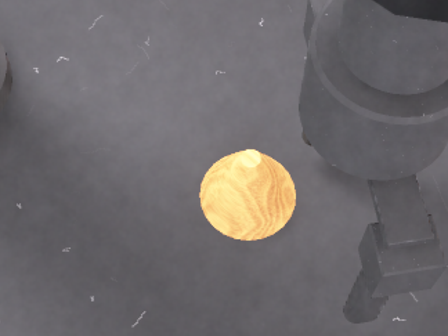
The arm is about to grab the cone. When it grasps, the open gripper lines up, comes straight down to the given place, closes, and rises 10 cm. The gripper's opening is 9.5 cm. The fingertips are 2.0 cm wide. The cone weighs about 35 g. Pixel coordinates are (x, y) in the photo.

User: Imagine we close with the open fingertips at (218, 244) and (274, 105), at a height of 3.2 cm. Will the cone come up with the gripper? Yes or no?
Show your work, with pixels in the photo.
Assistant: Way in: clear.
The fingers overlap it by 2.1 cm from their tips.
Width at the pads: 2.9 cm
Once gripped, the pads press on it about 25° from head-on.
Weight: about 35 g
Center of mass: (248, 184), 0.1 cm horizontally from the middle of where it's gripped
The pads can hold that.
Answer: Yes
